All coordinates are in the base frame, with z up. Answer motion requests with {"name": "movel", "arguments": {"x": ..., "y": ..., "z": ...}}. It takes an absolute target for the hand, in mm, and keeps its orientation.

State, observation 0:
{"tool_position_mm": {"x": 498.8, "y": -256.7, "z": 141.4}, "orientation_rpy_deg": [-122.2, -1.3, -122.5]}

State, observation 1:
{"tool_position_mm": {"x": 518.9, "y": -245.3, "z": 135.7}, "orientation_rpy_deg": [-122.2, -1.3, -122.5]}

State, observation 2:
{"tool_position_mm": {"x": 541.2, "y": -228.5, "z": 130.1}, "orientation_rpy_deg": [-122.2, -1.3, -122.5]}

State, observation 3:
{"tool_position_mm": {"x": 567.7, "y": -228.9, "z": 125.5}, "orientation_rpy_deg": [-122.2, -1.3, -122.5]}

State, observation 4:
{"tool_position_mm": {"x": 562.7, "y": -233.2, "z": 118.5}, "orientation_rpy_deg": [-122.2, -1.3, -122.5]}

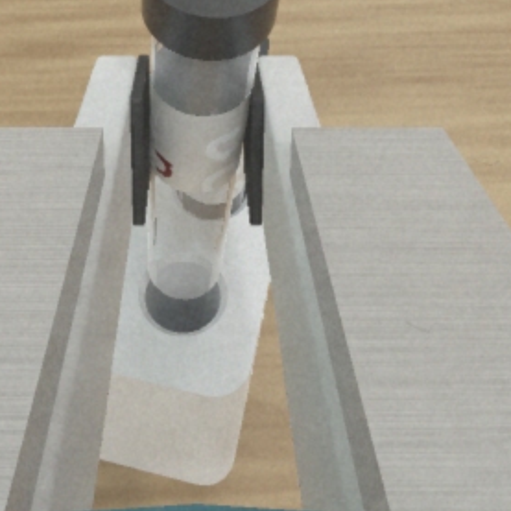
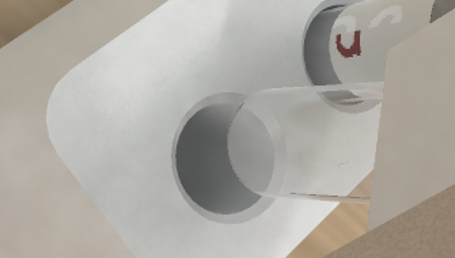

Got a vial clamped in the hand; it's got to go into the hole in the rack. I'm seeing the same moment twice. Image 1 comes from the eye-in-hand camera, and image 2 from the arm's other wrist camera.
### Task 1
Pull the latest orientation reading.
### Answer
[-122.2, -1.3, -122.5]
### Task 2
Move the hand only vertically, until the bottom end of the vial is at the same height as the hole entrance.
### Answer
{"name": "movel", "arguments": {"x": 562.7, "y": -233.2, "z": 111.0}}
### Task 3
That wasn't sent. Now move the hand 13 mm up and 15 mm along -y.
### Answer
{"name": "movel", "arguments": {"x": 562.7, "y": -248.2, "z": 131.5}}
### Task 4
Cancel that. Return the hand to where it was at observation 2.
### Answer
{"name": "movel", "arguments": {"x": 541.2, "y": -228.5, "z": 130.1}}
